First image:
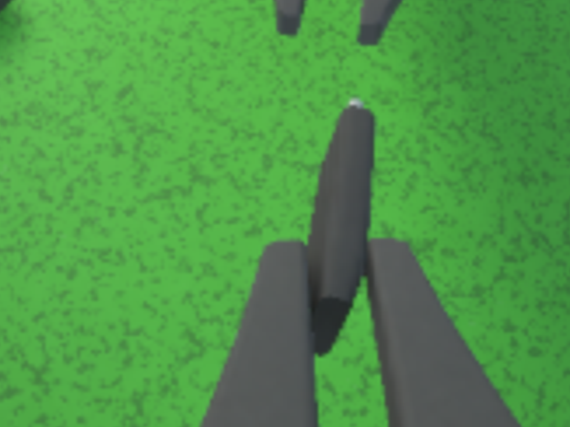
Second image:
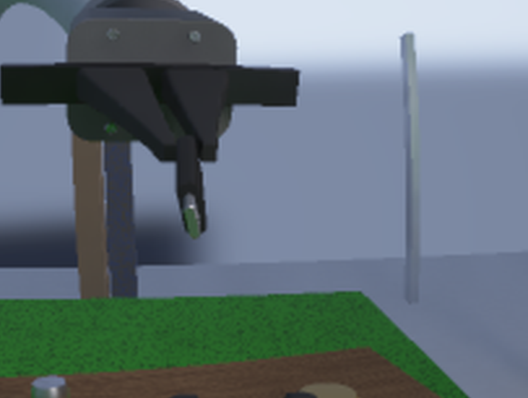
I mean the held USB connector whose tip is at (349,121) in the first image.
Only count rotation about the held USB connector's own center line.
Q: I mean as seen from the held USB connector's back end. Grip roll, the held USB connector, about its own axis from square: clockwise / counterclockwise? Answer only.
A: clockwise
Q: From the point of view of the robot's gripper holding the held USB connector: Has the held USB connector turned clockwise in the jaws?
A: yes
